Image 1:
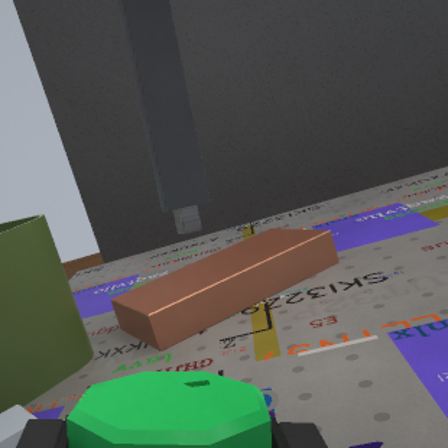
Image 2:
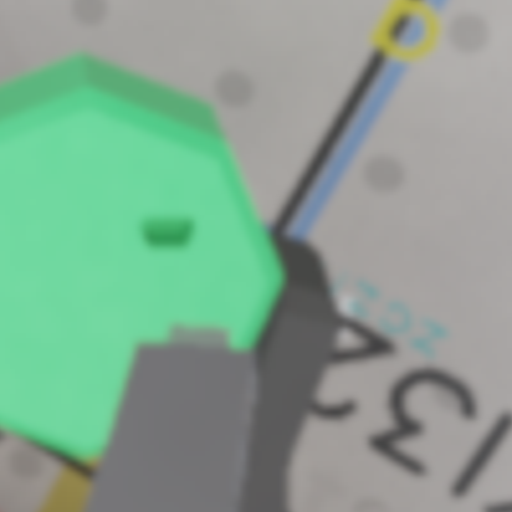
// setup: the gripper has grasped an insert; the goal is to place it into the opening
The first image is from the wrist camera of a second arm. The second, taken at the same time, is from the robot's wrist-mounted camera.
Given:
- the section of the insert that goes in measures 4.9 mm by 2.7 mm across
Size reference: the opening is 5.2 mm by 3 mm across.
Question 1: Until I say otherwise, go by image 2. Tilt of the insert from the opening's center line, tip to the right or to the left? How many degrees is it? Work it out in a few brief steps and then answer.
Tip at (200, 340)
20 mm back along its center line: (175, 451)
If it were straight, that would be at (229, 452)
The difference has a component of 52.0 px to the left
At about 14.75 px/mm, that's 52.0 / 14.75 = 3.5 mm
Its tail end leans asin(3.5 / 20) = 10° that way, so its tip points to the right
Answer: 10° right
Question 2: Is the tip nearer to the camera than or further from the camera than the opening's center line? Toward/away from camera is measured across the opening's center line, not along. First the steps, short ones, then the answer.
Image 2: tip at (200, 340), opening at (167, 233)
Image 1: tip at (191, 231), opening at (198, 383)
Let g be the gap along the axis, d the offset away from image 2's camera, and s the offset to the right in image 2
s ≈ 0.4 mm
In image 2 it looks 8.6 mm out along the axis: 0.33 g + 0.94 d = 8.6
In image 1 it looks 28.3 mm out along the axis: 0.96 g - 0.24 d + 0.17 s = 28.3
Solving: g = 29.1 mm, d = -1.1 mm
Answer: Nearer
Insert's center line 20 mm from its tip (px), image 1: (170, 129)
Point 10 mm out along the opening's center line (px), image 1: (196, 332)
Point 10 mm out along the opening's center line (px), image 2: (177, 270)
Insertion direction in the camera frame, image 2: [0.03, -0.18, 0.98]
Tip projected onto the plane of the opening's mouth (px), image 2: (168, 221)
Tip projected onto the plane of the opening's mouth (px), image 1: (196, 381)
